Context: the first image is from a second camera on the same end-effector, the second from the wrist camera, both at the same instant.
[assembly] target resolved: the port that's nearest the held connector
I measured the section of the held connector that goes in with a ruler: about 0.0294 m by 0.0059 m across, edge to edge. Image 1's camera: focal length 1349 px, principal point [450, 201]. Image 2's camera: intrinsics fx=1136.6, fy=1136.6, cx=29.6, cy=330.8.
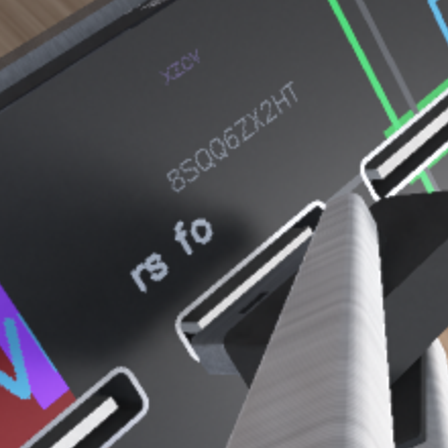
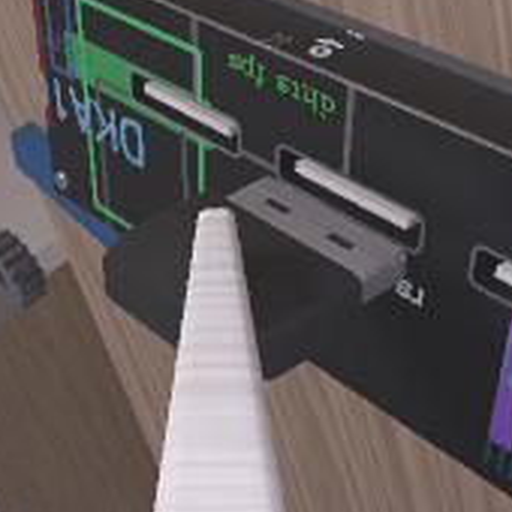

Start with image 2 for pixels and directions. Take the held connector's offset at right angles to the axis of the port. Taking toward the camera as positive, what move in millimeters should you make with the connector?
-2.7 mm

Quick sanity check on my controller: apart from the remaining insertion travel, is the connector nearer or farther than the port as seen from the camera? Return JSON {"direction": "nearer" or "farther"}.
{"direction": "nearer"}

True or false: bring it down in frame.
False

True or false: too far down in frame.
True

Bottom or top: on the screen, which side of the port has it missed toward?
bottom
